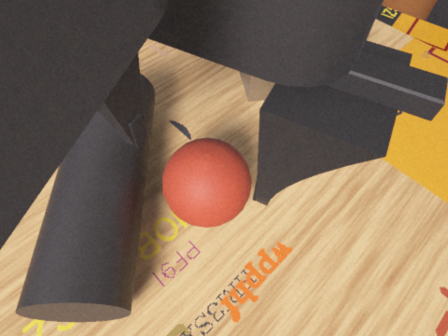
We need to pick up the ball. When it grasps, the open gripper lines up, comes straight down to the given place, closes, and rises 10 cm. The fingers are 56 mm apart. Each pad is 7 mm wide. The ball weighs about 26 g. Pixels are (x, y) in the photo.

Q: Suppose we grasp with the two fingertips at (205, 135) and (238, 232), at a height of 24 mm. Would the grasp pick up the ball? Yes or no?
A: Yes
